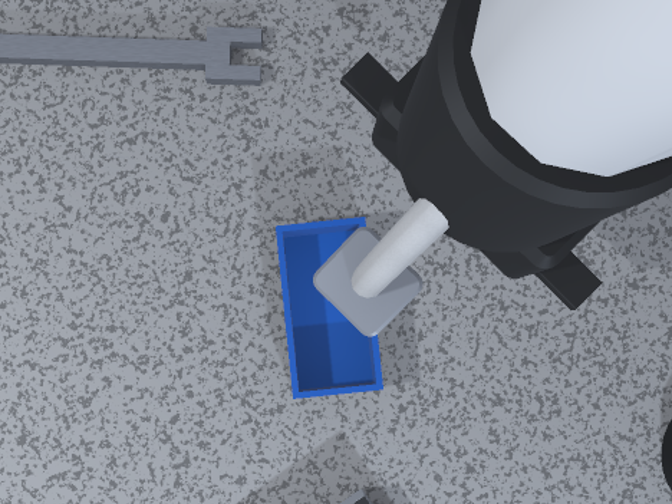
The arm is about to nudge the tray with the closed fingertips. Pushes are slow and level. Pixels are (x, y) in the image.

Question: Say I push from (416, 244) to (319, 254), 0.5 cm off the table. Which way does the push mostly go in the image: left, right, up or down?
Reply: left

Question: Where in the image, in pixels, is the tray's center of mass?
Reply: (328, 309)

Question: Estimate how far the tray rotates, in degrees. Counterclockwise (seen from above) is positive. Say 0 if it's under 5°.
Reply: 29
